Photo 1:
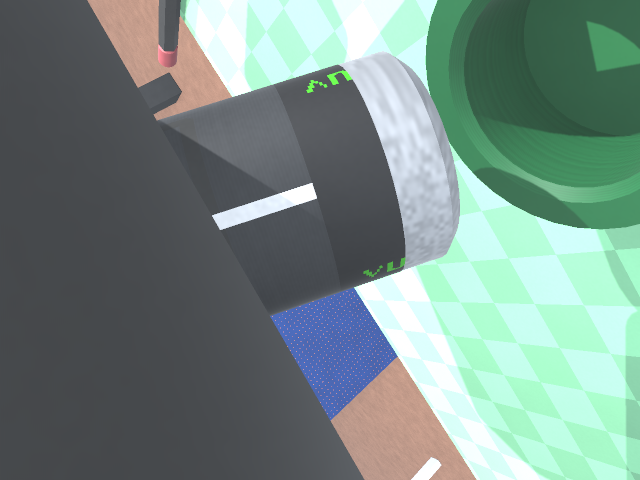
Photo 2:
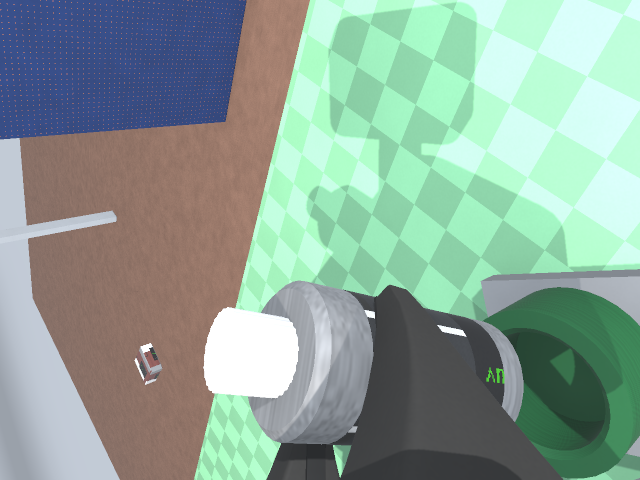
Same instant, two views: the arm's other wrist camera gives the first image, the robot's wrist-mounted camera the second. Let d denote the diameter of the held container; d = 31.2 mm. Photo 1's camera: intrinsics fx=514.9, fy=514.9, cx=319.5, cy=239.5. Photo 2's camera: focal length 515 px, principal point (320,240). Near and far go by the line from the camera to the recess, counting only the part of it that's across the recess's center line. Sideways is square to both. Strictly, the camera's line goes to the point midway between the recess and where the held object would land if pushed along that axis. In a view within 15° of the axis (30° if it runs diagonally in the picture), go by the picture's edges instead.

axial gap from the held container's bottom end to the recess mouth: 17.6 mm
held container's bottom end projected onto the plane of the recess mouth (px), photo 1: (488,102)
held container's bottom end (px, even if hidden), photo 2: (474,383)
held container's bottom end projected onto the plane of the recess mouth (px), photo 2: (510,358)
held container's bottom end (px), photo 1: (418,154)
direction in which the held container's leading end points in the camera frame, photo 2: [0.83, 0.23, 0.51]
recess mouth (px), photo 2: (536,393)
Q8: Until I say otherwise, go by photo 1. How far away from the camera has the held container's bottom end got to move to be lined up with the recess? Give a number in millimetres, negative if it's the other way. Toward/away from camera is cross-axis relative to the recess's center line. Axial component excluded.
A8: -9.6
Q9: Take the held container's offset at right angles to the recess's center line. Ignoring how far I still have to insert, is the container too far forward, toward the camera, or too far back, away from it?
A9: It's too far back.
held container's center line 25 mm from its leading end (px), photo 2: (399,373)
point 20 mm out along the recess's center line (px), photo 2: (496,426)
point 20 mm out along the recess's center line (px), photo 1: (465,163)
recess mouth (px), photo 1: (550,96)
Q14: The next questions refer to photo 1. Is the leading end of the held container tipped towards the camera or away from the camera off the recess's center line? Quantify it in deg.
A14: 20° towards
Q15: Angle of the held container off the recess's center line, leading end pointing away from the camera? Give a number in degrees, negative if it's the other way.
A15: -20
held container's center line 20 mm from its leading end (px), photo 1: (290,195)
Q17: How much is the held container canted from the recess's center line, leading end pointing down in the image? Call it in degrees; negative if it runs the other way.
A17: 19
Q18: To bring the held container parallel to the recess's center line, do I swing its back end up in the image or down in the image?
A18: down
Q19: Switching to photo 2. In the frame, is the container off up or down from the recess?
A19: up
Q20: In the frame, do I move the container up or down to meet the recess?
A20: down
